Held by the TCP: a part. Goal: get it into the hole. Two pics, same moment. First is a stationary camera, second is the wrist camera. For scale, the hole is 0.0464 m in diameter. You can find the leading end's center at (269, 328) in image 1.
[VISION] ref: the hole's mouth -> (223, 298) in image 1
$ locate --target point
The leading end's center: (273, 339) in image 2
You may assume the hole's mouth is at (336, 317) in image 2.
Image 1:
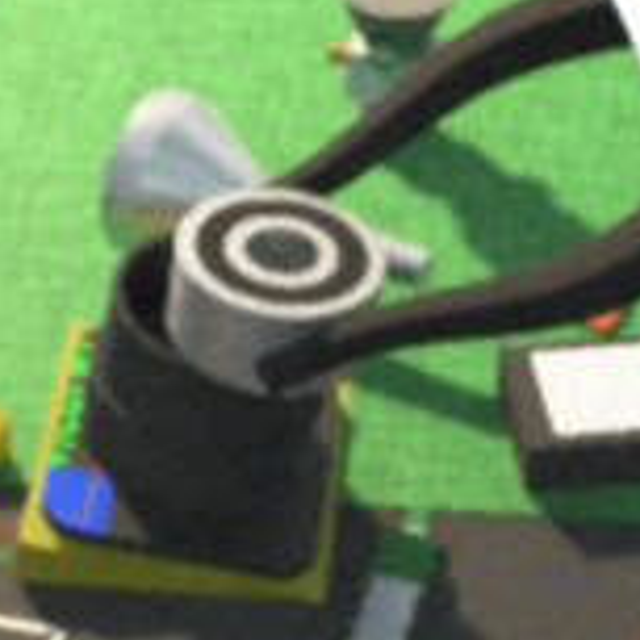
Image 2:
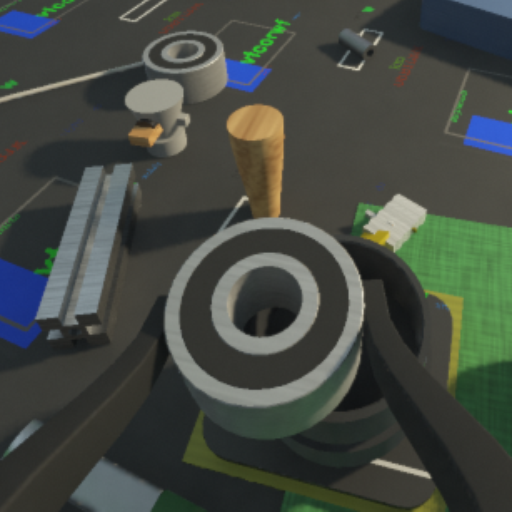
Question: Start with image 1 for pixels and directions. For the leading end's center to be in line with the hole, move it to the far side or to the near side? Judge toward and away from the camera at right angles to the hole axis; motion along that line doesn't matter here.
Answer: Far side
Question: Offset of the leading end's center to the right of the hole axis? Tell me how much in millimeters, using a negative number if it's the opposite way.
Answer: +11.6
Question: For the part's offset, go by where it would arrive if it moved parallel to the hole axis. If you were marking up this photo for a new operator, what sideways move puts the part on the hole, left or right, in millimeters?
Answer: Left, 11.6 mm
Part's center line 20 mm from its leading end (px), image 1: (281, 257)
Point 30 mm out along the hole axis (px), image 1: (245, 194)
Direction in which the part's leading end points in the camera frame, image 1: [-0.14, 0.73, 0.67]
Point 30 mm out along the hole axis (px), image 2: (331, 265)
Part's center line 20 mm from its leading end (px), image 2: (265, 303)
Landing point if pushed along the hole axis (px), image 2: (275, 347)
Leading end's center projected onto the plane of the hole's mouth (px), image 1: (265, 347)
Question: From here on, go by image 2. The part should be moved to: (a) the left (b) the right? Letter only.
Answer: b
